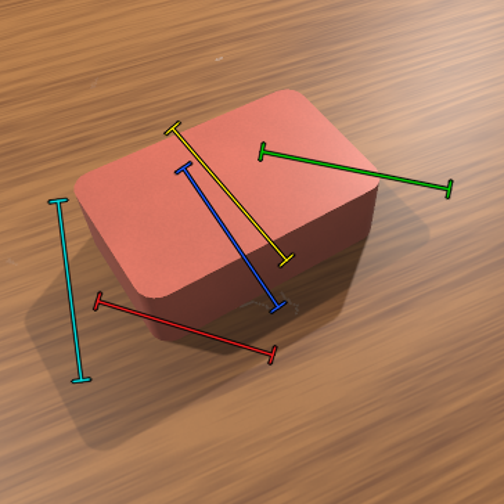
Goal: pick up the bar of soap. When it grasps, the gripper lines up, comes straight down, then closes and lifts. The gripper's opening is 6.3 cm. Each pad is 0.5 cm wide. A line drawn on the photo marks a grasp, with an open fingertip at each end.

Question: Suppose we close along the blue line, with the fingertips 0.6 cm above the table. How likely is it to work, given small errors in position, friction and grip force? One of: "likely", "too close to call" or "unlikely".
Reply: likely
